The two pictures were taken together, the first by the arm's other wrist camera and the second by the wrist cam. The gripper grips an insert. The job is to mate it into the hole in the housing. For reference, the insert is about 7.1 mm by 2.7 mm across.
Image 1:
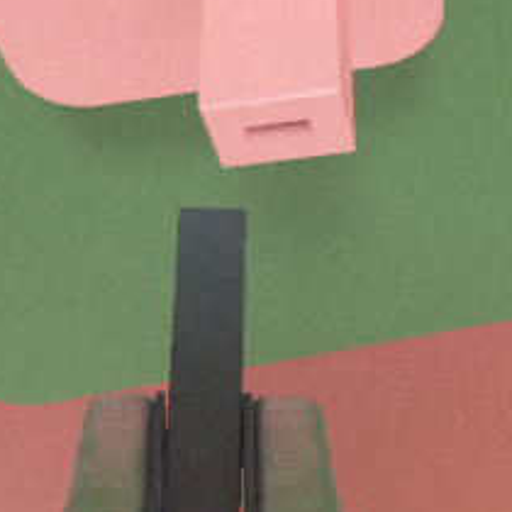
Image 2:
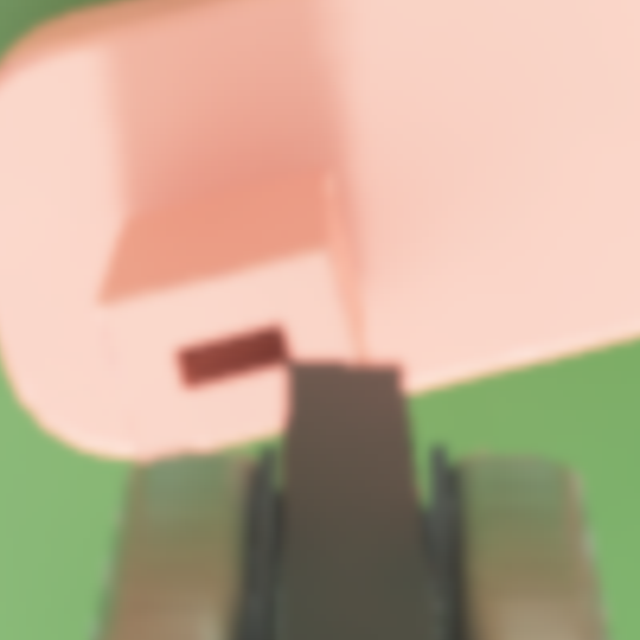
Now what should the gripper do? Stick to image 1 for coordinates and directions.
Twist the insert 15° anticlockwise, as seen from its back end. Move the insert 7.0 mm to the right and 1.4 mm nearer to the camera. Then slide it straight in.
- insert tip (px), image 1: [212, 215]
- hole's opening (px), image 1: [278, 131]
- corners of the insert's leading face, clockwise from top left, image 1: [179, 206], [246, 209], [245, 223], [179, 221]
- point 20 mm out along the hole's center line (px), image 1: [278, 287]
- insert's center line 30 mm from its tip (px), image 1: [202, 484]
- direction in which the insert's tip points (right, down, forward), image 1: [0.03, -0.81, 0.58]
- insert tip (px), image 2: [344, 381]
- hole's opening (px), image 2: [233, 356]
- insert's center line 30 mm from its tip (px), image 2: [353, 575]
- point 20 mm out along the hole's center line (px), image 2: [221, 461]
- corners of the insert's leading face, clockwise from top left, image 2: [285, 359], [404, 360], [403, 404], [284, 403]
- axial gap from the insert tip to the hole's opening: 10.3 mm
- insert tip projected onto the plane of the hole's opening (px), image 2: [342, 333]
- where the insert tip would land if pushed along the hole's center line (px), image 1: [215, 138]
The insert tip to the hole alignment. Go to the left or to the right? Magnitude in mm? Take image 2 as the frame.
left, 6.9 mm
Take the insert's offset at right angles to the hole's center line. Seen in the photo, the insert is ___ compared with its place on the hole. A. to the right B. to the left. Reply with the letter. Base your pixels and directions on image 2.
A
